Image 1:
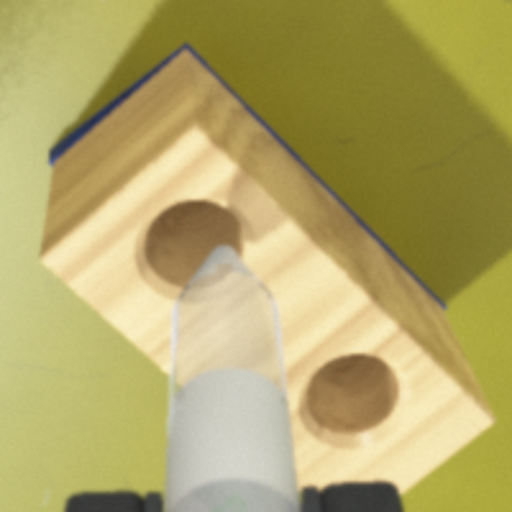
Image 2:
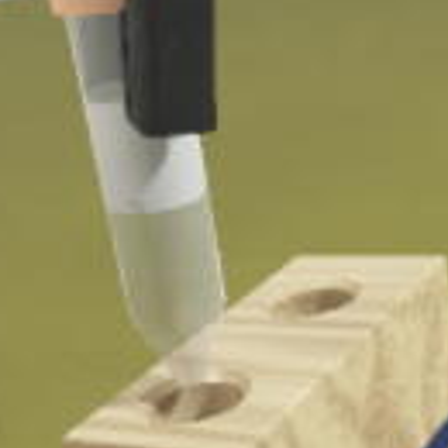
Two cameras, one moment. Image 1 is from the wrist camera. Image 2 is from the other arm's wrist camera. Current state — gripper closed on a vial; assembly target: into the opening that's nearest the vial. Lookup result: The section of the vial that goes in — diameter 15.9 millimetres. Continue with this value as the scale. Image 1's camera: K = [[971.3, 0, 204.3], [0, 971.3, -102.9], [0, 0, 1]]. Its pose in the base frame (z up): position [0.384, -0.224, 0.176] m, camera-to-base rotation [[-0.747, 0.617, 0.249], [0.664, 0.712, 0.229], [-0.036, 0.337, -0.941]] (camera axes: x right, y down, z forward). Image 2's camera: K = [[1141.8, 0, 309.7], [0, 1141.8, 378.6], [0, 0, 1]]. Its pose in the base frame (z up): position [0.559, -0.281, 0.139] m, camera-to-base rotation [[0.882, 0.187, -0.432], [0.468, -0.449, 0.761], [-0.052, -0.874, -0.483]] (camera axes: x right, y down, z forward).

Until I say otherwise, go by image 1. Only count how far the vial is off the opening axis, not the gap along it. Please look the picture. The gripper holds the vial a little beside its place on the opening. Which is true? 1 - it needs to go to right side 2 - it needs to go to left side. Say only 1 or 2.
2
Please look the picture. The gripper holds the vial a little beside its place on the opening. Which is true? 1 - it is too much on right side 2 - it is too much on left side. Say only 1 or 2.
1
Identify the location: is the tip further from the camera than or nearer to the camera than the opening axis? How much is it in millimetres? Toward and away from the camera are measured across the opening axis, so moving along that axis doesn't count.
2 mm further
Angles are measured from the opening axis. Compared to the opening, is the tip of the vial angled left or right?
Right.
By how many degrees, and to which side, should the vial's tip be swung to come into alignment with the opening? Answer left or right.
4 degrees, left
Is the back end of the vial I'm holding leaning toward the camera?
No.
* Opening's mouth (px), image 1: [195, 250]
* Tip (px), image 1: [223, 255]
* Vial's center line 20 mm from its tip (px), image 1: [226, 344]
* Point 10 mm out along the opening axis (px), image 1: [199, 289]
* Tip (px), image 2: [191, 383]
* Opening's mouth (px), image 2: [193, 396]
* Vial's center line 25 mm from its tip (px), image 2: [165, 245]
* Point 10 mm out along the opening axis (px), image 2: [179, 341]
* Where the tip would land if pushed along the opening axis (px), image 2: [192, 384]
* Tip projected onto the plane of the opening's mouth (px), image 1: [223, 254]
